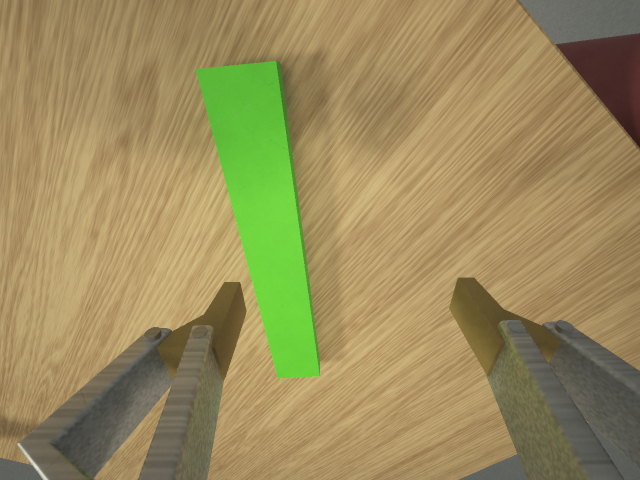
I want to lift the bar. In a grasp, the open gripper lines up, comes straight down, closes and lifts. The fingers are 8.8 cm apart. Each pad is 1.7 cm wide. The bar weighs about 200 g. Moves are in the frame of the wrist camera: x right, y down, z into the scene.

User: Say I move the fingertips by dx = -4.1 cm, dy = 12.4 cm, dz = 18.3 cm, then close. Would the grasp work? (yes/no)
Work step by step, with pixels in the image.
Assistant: Open fingertips: (251, 377) and (333, 376)
Their height above the table: 0.9 cm
Way in: clear.
Between the pads: nothing. They close 0.4 cm to the side of it.
Answer: no

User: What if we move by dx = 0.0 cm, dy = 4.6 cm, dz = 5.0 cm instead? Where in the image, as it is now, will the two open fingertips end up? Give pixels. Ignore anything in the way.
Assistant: (266, 357) and (412, 354)

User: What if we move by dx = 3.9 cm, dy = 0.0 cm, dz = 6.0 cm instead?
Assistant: (329, 278) and (469, 275)

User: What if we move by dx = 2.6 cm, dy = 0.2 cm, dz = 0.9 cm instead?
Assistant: (306, 297) and (502, 294)

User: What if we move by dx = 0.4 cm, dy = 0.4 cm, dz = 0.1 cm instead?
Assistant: (253, 306) and (461, 303)

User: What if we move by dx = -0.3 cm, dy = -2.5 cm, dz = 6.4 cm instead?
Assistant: (266, 238) and (401, 235)

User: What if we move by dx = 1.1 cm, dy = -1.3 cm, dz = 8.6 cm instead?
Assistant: (291, 255) and (411, 252)

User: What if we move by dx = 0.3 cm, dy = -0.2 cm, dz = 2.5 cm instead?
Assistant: (263, 283) and (436, 280)
